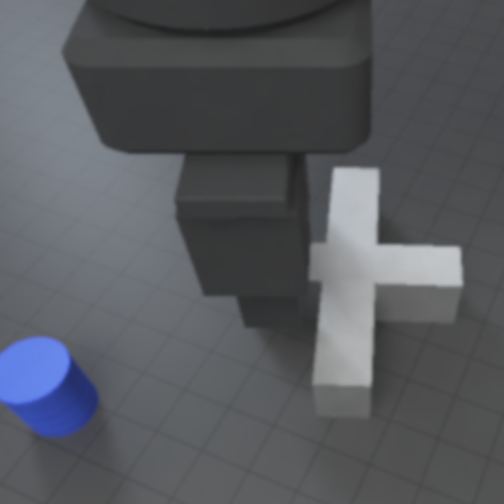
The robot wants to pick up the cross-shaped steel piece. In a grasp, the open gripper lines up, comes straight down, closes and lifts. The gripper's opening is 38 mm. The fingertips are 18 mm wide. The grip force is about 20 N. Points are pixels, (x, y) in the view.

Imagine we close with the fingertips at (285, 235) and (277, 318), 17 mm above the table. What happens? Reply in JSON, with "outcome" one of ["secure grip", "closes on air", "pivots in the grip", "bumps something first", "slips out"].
{"outcome": "secure grip"}
